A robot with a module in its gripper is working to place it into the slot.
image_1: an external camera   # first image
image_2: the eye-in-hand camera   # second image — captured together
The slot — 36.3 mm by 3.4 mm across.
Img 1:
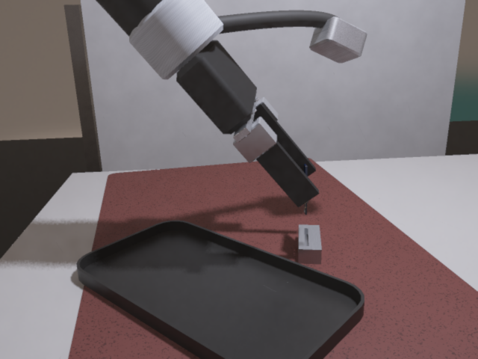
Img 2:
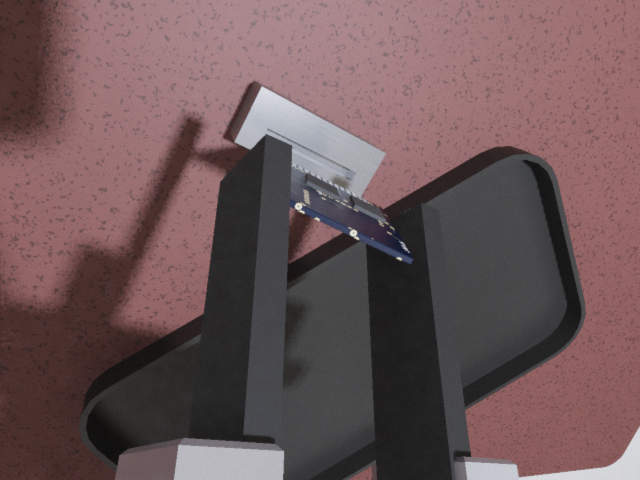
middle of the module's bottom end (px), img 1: (305, 211)
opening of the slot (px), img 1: (306, 236)
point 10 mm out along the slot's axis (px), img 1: (306, 226)
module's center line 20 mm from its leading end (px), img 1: (305, 189)
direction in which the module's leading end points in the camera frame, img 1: [0.00, 1.00, 0.10]
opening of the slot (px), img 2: (311, 155)
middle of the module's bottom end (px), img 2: (331, 184)
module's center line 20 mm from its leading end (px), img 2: (336, 202)
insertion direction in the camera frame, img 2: [-0.26, -0.41, 0.87]
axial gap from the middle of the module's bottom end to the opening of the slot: 25 mm
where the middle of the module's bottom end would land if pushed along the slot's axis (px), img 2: (310, 160)
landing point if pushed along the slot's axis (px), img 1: (304, 236)
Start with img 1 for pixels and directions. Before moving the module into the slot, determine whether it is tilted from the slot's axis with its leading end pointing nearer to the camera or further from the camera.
nearer
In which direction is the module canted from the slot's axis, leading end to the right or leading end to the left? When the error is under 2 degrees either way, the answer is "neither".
neither
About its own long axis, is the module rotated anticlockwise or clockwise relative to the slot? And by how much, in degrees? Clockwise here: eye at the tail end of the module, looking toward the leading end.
1.4 degrees anticlockwise
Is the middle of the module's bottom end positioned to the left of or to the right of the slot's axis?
left
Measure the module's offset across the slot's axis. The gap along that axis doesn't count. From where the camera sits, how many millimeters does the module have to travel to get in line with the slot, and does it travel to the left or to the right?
2 mm, to the right
